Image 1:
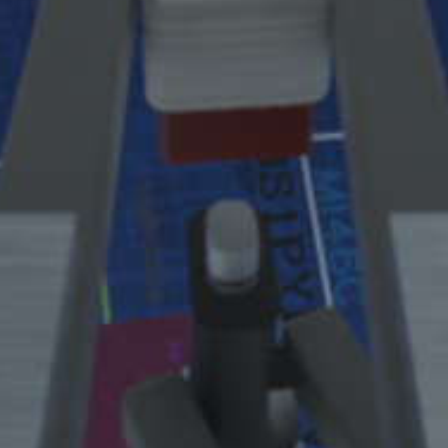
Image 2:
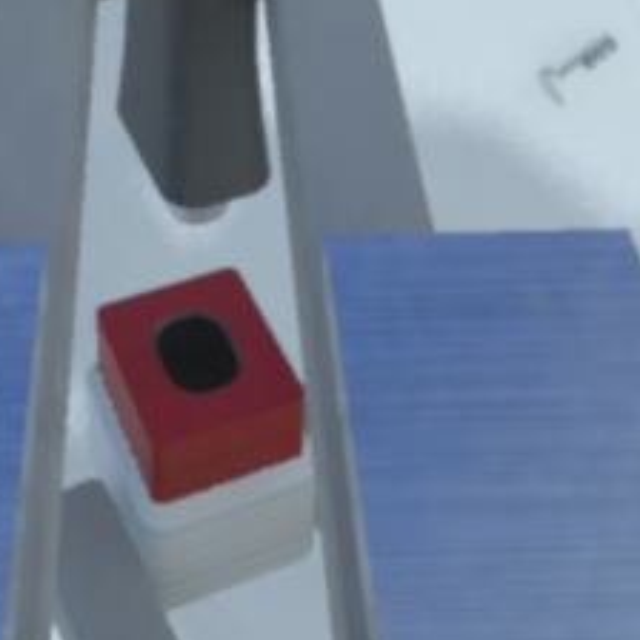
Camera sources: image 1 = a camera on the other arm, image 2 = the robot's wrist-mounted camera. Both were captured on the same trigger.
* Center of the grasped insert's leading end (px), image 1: (232, 226)
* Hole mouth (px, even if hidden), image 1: (229, 97)
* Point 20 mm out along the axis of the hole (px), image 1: (228, 212)
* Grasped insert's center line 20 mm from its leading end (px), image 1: (230, 326)
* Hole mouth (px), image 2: (196, 350)
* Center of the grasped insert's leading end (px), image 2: (191, 194)
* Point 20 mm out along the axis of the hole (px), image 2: (195, 208)
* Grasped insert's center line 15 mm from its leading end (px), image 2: (190, 77)
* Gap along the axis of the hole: 22.3 mm
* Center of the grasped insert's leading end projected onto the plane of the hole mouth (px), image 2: (194, 354)
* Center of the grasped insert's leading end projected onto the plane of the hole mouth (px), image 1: (233, 99)
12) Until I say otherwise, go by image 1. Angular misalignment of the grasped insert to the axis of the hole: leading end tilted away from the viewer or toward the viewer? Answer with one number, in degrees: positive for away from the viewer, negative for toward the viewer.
0
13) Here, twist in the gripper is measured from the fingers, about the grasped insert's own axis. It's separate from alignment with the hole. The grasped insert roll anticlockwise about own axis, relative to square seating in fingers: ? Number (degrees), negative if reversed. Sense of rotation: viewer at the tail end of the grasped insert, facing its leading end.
20
